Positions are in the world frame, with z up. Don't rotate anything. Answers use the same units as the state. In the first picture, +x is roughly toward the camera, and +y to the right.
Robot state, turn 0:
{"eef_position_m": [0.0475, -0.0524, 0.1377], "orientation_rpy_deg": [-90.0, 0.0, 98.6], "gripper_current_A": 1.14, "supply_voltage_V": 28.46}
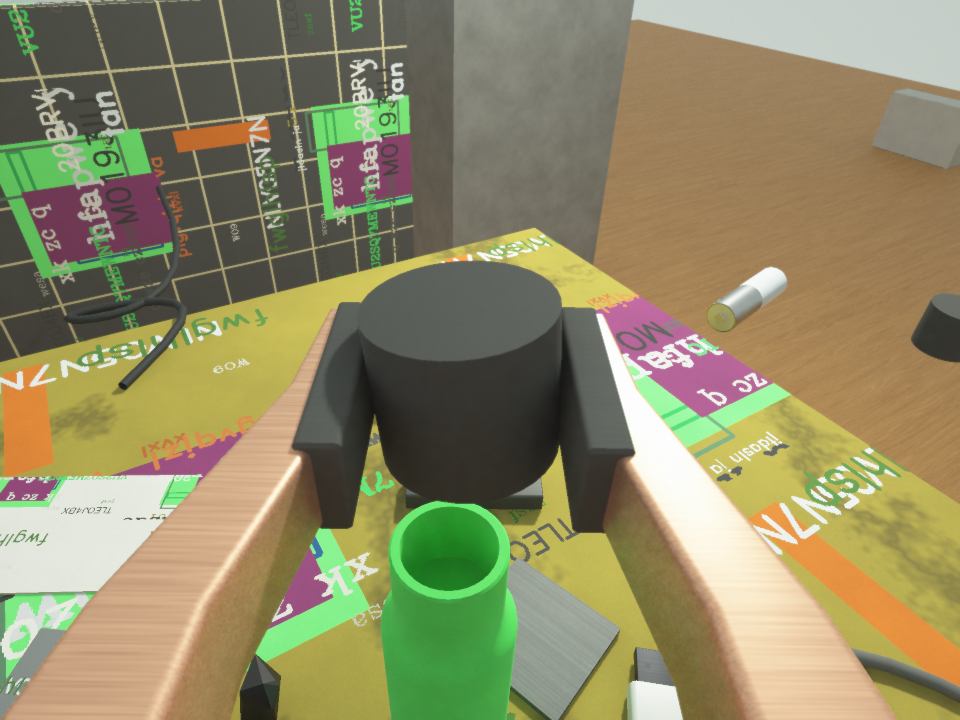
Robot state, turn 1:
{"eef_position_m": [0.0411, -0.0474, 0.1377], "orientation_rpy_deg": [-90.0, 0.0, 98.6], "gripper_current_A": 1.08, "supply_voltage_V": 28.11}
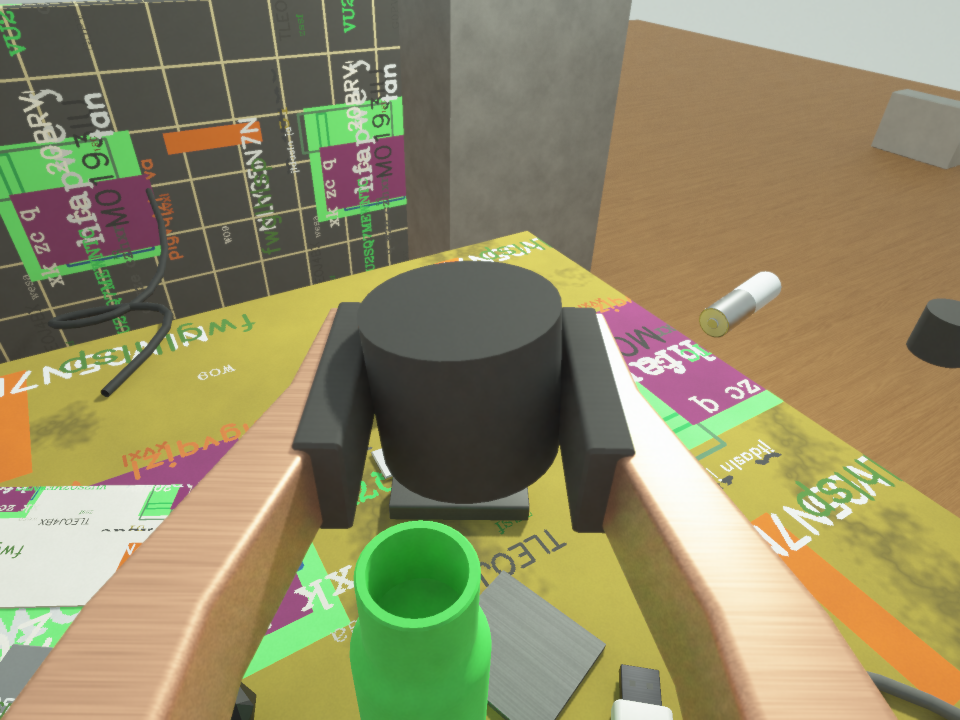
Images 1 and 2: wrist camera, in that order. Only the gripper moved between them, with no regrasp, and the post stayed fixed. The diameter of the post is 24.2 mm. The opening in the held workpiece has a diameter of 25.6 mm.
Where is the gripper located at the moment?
[0.0411, -0.0474, 0.1377]
